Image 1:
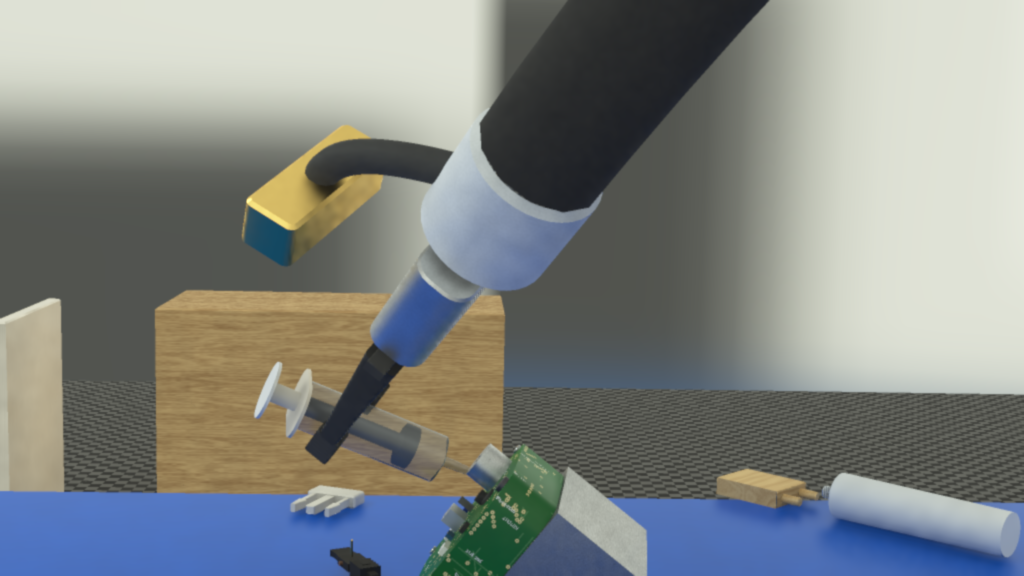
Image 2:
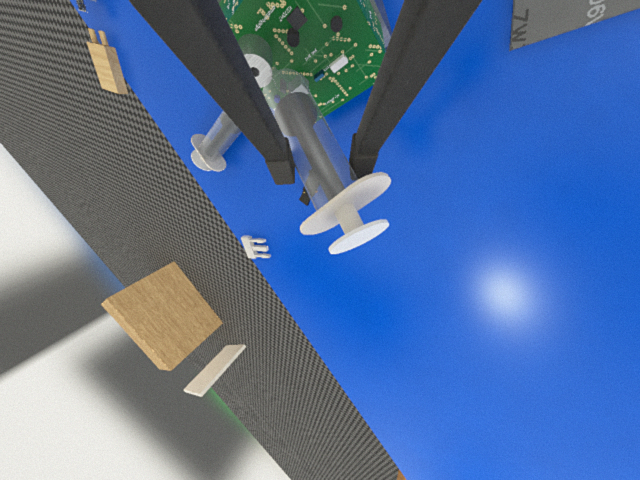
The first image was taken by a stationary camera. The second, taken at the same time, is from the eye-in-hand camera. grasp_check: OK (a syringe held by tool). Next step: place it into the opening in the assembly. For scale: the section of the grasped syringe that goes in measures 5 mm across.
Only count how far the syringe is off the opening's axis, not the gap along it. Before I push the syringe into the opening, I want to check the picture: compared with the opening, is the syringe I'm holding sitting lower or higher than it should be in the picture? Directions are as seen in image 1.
lower
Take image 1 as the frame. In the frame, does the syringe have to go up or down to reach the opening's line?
It has to go up in the frame.
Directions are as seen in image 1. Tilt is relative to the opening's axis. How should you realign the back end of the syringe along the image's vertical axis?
Tilt it up
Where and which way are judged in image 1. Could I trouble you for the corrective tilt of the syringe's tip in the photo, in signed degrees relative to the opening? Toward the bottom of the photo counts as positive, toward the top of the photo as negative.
+16°
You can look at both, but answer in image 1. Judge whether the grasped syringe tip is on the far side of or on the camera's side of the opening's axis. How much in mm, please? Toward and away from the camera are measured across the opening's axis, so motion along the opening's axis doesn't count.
6.9 mm to the camera's side
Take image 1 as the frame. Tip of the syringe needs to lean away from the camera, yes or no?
No
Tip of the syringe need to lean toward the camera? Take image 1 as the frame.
Yes
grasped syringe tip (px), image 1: (467, 470)
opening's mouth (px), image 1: (478, 458)
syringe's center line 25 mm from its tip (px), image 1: (419, 451)
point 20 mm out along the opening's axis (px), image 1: (445, 432)
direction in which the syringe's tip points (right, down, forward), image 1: [0.88, 0.40, 0.26]
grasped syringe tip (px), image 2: (273, 70)
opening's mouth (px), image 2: (254, 72)
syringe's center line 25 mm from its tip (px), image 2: (291, 105)
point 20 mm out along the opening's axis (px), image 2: (253, 102)
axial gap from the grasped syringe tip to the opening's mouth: 0.9 mm
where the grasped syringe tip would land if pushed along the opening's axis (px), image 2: (273, 69)
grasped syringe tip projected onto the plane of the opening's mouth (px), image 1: (468, 471)
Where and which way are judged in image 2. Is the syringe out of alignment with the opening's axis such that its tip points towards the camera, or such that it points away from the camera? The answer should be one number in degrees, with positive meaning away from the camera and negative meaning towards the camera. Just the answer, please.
7
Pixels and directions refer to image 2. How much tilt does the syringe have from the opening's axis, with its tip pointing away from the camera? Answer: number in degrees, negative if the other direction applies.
7
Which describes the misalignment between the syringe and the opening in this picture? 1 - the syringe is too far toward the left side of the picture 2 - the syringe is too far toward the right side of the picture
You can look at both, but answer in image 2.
2
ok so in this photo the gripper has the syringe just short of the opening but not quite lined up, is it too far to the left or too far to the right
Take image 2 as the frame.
too far to the right
